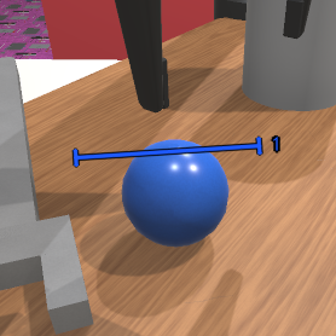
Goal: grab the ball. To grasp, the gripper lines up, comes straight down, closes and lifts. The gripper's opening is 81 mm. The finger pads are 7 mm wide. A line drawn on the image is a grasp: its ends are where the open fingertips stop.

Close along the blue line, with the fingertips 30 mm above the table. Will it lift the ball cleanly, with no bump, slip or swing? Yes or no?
No
